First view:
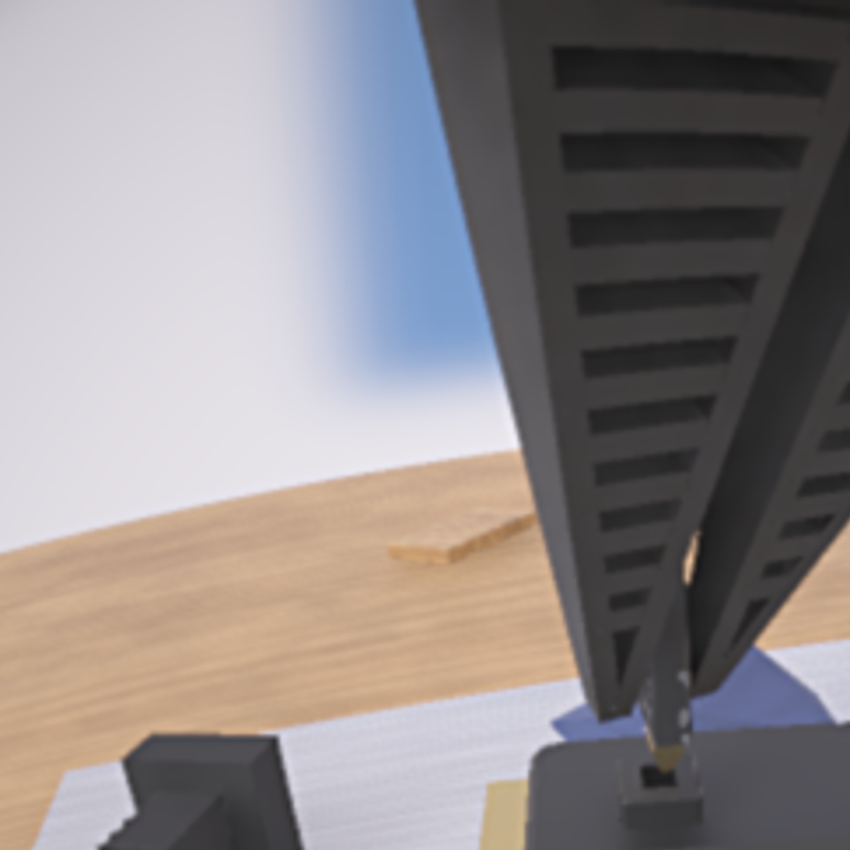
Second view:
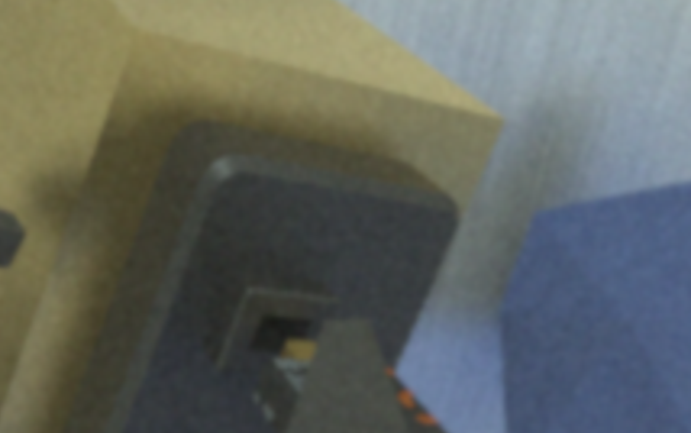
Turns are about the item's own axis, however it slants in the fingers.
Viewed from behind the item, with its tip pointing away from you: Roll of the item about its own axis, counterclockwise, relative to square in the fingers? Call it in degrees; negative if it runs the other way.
-20
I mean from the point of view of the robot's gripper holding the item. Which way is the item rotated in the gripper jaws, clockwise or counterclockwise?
clockwise
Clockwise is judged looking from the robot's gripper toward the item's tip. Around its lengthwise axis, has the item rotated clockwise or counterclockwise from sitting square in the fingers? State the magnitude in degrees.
clockwise, 20°
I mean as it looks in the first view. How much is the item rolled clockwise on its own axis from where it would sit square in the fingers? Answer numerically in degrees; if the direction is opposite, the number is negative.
+20
